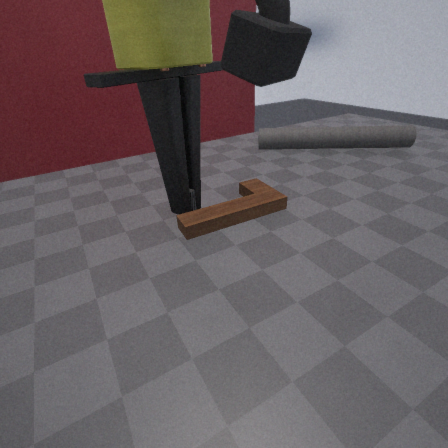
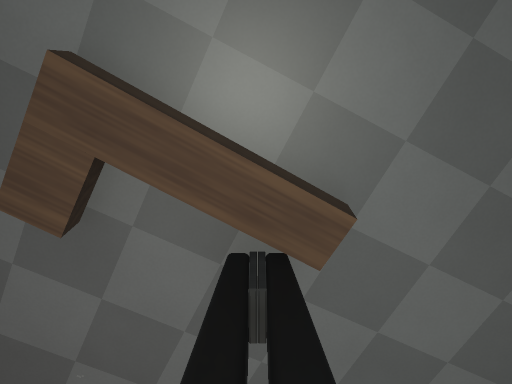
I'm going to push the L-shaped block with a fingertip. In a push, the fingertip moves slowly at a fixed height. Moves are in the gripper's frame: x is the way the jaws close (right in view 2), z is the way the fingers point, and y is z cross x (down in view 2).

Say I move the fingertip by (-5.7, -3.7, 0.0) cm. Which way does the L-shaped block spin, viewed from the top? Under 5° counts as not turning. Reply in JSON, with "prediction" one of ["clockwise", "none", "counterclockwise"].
{"prediction": "clockwise"}
